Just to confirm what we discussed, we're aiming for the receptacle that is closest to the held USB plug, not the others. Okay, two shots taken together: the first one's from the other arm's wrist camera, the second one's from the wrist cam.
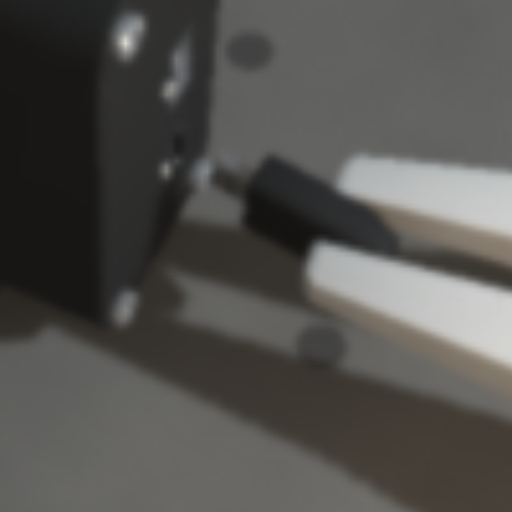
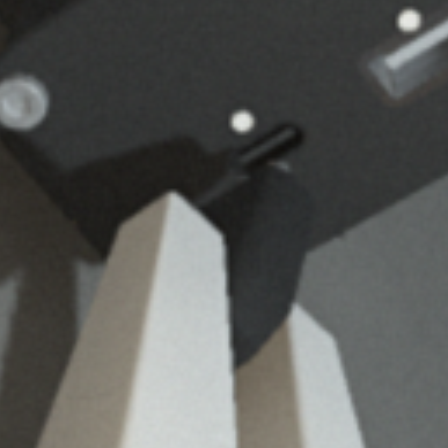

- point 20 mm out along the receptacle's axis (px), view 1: [297, 197]
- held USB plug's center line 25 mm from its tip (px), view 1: [359, 246]
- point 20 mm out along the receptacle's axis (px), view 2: [254, 256]
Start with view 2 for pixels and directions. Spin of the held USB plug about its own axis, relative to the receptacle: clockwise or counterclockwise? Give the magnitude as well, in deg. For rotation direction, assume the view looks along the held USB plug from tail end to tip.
counterclockwise, 3.6 degrees
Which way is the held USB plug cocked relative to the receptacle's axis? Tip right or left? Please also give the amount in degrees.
right, 6.0 degrees
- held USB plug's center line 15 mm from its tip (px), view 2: [229, 263]
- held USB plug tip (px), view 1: [214, 167]
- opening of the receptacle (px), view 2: [266, 149]
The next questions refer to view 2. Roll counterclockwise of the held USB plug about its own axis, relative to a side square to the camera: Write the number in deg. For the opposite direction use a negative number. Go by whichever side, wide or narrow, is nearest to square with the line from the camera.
-34.5
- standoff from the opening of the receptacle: 6.5 mm
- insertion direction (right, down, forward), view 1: [-0.88, -0.40, 0.25]
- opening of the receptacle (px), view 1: [176, 148]
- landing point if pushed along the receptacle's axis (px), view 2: [259, 153]
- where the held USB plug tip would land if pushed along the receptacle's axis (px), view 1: [176, 152]
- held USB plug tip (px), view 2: [256, 185]
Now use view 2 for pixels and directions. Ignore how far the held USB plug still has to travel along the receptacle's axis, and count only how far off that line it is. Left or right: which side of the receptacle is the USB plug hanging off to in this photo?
left
